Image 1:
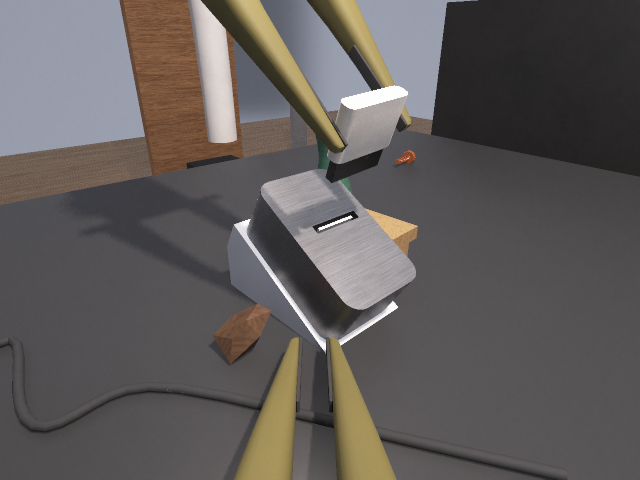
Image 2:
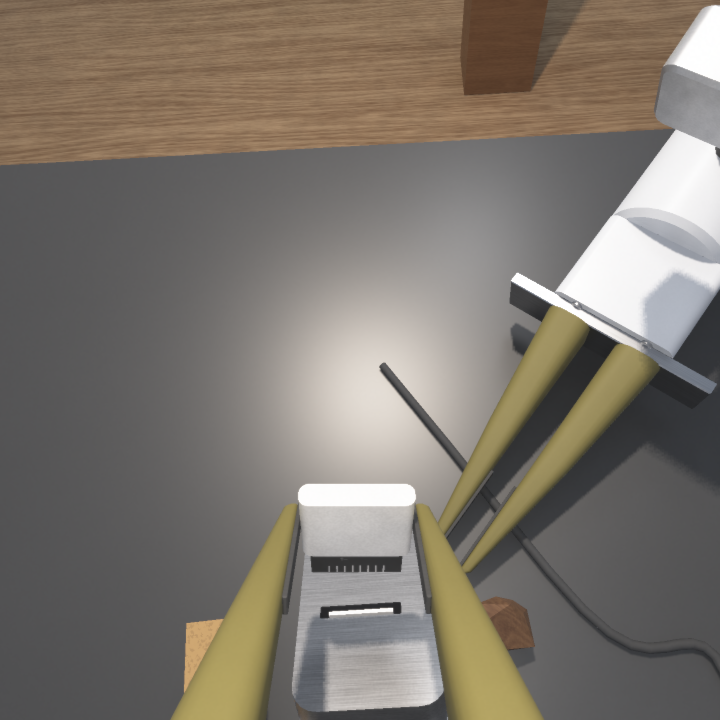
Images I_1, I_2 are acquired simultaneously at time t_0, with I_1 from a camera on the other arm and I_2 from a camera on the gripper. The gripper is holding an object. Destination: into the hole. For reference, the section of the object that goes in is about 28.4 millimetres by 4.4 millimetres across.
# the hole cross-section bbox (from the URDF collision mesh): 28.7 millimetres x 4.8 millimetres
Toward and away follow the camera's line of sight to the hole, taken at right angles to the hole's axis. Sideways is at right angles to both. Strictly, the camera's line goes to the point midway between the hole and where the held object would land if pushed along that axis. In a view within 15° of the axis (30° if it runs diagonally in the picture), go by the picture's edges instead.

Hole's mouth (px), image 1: [336, 221]
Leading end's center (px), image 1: [352, 171]
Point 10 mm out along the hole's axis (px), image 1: [344, 208]
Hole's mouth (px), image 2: [360, 610]
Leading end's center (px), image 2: [356, 566]
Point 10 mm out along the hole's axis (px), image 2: [357, 591]
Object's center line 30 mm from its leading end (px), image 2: [356, 507]
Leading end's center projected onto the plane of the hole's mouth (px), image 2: [364, 623]
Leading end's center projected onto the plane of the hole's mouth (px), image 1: [328, 214]
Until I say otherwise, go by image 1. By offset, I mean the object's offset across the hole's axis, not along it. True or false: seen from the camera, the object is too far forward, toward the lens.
False
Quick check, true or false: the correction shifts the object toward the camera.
True
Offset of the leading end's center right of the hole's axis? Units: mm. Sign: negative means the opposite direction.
-5.3
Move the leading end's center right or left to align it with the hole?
Right
